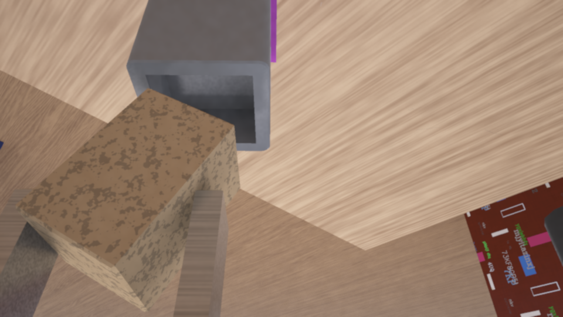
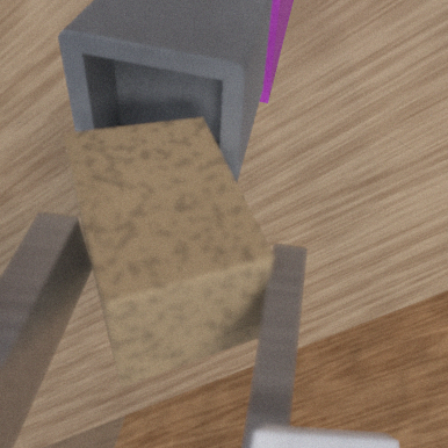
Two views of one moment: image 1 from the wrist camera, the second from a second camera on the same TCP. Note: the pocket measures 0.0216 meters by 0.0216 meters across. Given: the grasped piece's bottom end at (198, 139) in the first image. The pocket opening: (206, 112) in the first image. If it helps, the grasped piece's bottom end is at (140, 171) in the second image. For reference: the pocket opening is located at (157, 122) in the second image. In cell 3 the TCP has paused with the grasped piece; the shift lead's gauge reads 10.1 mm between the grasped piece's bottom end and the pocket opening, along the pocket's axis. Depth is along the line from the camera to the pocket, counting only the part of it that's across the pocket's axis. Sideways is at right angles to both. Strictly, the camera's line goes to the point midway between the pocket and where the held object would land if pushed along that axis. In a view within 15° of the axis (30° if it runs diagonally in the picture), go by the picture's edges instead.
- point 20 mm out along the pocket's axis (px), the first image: (195, 188)
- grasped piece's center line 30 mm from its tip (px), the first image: (87, 261)
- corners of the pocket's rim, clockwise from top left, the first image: (145, 74), (252, 75), (256, 143), (167, 143)
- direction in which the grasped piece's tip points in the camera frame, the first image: [0.48, -0.68, 0.55]
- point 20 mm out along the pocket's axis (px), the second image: (115, 200)
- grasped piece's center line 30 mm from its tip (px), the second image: (195, 321)
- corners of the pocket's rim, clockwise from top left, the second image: (82, 53), (223, 80), (218, 178), (98, 159)
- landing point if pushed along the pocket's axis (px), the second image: (159, 134)
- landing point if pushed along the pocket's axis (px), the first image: (203, 103)
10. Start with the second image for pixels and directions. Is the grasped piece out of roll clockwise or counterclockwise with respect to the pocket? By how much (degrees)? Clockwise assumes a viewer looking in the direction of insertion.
0.0°
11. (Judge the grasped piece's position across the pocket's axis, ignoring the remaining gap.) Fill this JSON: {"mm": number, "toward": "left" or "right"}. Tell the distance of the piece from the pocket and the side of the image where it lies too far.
{"mm": 1.2, "toward": "right"}
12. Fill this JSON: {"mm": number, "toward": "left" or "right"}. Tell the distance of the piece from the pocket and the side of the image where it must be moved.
{"mm": 1.2, "toward": "left"}
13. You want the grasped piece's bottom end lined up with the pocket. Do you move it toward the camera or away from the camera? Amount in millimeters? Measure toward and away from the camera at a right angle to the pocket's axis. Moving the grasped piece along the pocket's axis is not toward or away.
toward, 2.4 mm
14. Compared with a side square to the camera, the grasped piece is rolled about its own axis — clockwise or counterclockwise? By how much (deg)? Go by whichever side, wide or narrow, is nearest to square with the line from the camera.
clockwise, 10.1°
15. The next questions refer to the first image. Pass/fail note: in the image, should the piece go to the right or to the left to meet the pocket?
To the right
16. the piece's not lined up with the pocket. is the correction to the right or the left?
to the right
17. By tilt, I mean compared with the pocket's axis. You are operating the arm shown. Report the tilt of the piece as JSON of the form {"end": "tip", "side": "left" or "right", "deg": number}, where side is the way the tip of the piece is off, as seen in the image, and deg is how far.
{"end": "tip", "side": "right", "deg": 28.7}
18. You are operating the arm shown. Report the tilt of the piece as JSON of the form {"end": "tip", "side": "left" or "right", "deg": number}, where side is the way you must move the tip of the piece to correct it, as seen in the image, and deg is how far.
{"end": "tip", "side": "left", "deg": 28.7}
